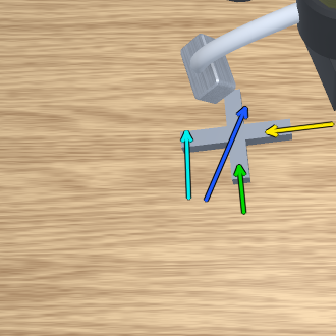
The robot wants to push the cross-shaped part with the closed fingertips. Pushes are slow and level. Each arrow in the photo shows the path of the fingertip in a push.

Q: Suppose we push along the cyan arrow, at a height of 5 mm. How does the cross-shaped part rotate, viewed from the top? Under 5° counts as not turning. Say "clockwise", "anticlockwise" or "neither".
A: clockwise

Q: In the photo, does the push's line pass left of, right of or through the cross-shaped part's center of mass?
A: Left of it

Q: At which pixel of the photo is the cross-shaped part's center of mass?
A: (236, 136)

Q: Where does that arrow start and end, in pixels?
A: From (188, 197) to (186, 132)
